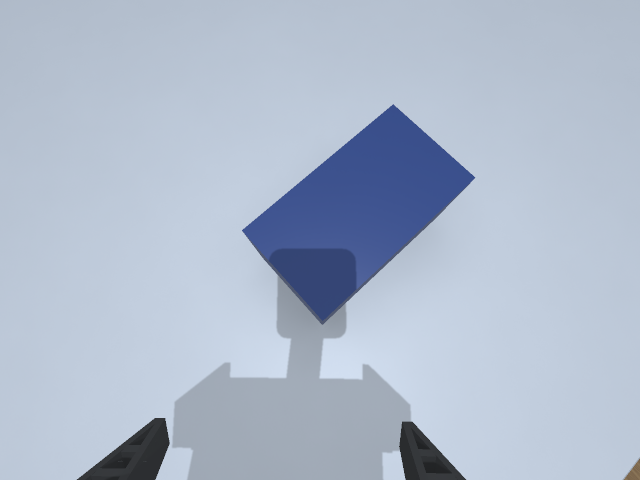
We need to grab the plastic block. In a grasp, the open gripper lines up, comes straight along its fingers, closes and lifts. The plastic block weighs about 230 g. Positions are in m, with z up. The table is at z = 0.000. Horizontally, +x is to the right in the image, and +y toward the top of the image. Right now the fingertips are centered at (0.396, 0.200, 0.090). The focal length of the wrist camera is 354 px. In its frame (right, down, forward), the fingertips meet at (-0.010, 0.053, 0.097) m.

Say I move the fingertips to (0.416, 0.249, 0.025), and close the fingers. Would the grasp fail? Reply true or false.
true

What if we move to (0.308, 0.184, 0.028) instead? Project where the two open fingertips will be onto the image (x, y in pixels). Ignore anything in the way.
(20, 433) and (166, 435)

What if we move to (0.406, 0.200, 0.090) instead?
(203, 430) and (437, 434)
